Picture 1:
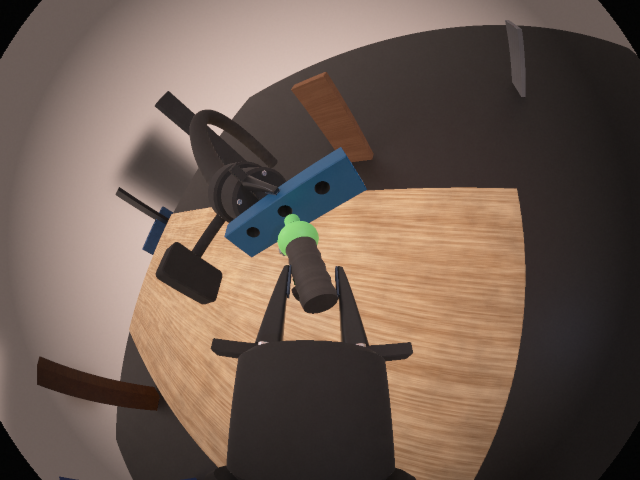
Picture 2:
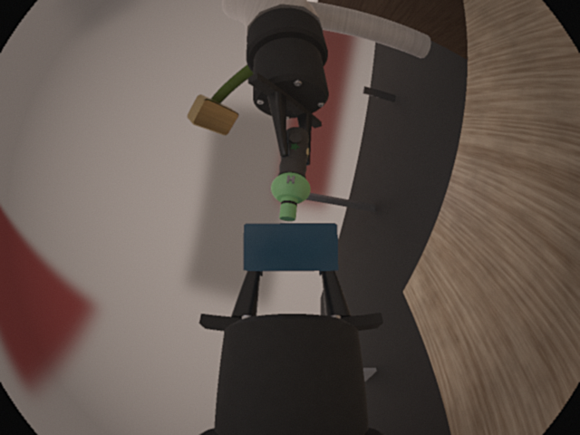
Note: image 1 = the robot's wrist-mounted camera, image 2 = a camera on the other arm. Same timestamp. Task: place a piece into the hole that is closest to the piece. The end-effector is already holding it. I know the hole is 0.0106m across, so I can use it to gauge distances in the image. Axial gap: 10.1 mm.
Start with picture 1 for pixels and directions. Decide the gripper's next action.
Swing the piece's rear end 10 degrees left, pivoting on its leading end. Shift the piece 4.4 mm left. Then slide it straight in.
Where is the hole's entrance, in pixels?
(285, 211)
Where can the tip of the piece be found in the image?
(291, 219)
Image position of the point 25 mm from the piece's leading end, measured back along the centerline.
(300, 245)
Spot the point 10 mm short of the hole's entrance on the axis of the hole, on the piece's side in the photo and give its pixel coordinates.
(285, 220)
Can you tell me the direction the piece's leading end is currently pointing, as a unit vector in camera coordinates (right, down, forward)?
[-0.29, -0.67, 0.69]
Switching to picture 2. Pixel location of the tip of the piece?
(287, 219)
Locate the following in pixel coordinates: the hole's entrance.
(283, 235)
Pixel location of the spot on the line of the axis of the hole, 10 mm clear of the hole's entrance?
(283, 218)
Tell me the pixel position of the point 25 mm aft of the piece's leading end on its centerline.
(291, 182)
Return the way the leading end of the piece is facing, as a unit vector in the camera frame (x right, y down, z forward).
[-0.10, 0.95, -0.30]
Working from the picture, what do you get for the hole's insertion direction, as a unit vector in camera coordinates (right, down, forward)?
[0.00, 0.99, -0.16]
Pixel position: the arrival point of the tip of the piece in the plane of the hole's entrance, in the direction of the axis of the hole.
(287, 235)
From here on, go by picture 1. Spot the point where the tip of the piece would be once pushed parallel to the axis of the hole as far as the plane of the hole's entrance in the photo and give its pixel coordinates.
(291, 211)
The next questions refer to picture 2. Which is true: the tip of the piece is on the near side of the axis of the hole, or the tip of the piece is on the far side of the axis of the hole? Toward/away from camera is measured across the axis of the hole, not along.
far side
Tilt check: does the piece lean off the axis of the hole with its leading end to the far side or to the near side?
near side
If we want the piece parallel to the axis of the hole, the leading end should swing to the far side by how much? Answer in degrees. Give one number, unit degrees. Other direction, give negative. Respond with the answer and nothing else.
8
